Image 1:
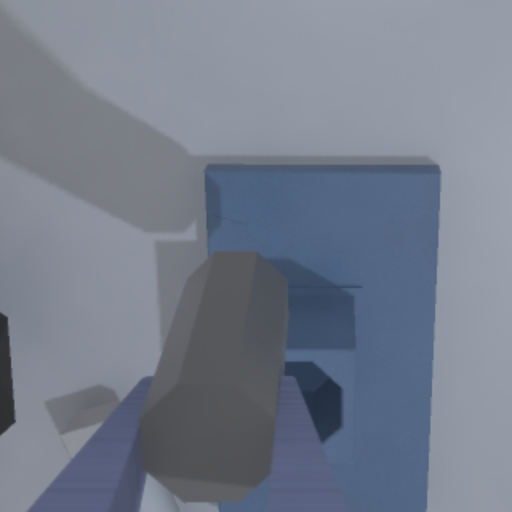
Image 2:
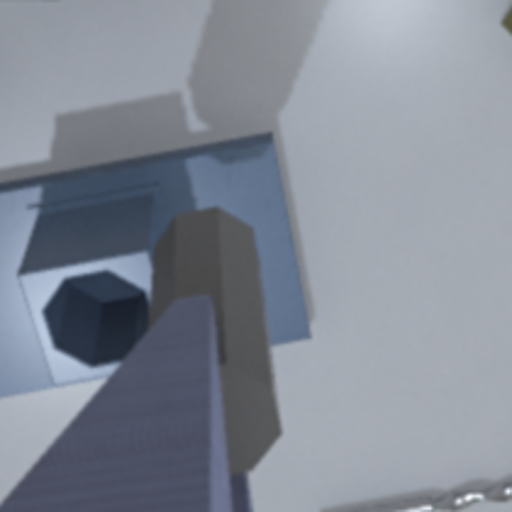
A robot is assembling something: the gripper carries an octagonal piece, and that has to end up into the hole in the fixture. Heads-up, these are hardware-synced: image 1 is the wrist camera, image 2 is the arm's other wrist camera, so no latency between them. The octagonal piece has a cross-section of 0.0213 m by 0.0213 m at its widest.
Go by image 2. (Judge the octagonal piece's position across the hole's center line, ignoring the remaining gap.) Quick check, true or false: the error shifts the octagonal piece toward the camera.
True

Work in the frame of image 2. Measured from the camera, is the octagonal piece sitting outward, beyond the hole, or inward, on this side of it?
Inward

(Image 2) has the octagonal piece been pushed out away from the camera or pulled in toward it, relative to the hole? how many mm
pulled in toward the camera, 18 mm

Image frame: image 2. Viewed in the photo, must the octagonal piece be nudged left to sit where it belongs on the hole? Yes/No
Yes

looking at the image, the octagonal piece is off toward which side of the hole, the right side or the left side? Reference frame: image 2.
the right side
